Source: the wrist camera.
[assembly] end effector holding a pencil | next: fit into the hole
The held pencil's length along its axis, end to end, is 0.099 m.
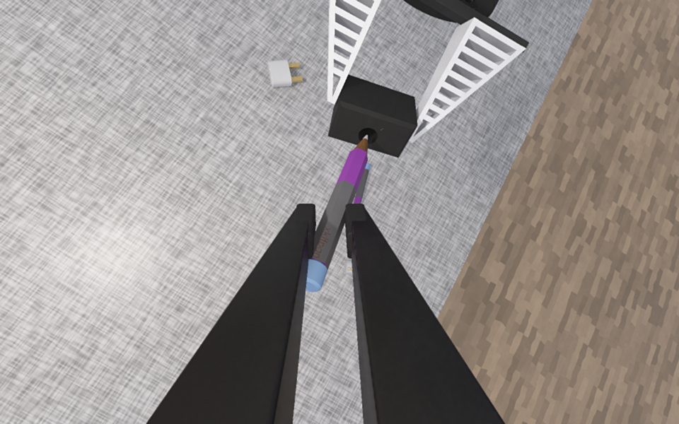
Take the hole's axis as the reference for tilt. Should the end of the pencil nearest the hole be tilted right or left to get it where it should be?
left
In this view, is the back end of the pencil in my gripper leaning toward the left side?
Yes
